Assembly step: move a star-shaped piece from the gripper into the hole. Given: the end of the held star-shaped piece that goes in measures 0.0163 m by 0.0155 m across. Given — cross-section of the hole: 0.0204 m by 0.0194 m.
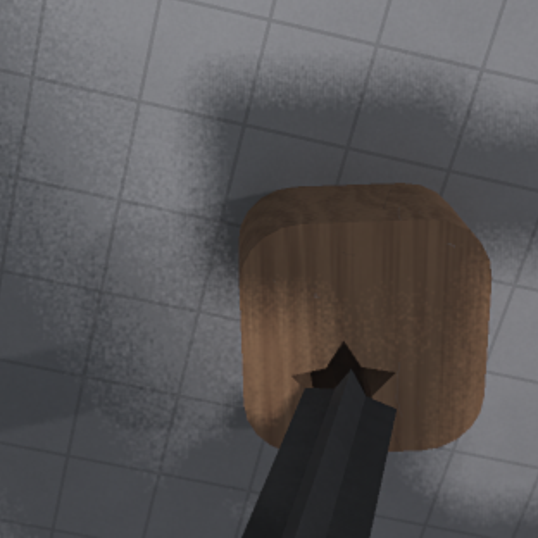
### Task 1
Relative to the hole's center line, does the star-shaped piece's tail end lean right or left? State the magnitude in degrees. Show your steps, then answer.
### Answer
Tip at [350, 407]
20 mm back along its center line: [324, 489]
If it were straight, that would be at [372, 495]
The difference has a component of 45.1 px left
At about 6.64 px/mm, that's 45.1 / 6.64 = 6.8 mm
Its tail end leans asin(6.8 / 20) = 20° that way, so its tip points right
Answer: 20° left

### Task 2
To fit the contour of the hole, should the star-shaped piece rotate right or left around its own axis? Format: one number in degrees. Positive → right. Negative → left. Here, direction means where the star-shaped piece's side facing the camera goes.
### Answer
-2

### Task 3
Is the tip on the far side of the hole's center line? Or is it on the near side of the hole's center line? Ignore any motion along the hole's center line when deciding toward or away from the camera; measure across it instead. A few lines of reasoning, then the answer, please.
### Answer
Tip at [350, 407], hole at [343, 389]
Gap along the axis ≈ 10.3 mm
Pushed straight in, it lands at [341, 372]
Its miss has a component of 16.8 px to the near side
Scale that way ≈ 4.5 px/mm
Offset = 16.8 / 4.5 = 3.7 mm
Answer: Near side
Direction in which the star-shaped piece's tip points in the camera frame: [0.35, -0.25, 0.90]
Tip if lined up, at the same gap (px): [352, 425]
